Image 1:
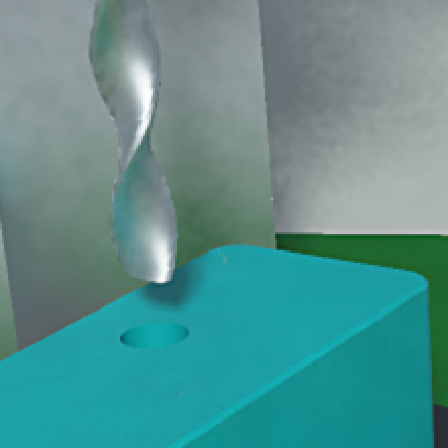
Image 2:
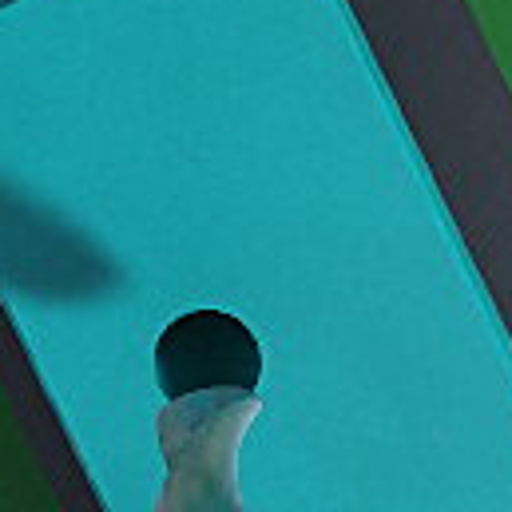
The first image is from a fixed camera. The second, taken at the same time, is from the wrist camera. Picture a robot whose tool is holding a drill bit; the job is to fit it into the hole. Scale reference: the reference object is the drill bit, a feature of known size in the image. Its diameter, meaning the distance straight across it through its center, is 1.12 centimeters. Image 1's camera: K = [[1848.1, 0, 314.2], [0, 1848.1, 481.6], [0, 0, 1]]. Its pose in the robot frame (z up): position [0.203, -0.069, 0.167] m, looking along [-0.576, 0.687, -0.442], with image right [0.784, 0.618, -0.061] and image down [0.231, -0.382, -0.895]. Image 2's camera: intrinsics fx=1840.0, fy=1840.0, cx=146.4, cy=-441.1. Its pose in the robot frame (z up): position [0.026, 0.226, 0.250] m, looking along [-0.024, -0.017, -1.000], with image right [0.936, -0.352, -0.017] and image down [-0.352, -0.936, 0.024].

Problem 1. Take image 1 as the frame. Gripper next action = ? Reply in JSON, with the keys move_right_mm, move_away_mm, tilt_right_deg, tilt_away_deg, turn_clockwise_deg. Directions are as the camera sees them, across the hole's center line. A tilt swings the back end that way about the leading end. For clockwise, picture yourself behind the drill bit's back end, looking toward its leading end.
{"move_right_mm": 0.0, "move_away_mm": 0.0, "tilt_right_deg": 0, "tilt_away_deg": 0, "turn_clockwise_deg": 0}
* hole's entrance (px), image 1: [155, 335]
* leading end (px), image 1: [148, 273]
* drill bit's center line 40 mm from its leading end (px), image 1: [122, 33]
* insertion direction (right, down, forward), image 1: [0.06, 0.89, 0.44]
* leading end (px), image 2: [209, 412]
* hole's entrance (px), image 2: [207, 363]
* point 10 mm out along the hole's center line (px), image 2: [208, 407]
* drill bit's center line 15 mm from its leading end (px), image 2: [210, 489]
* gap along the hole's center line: 0.0110 m
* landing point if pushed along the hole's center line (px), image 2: [207, 363]
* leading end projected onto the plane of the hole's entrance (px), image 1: [155, 335]
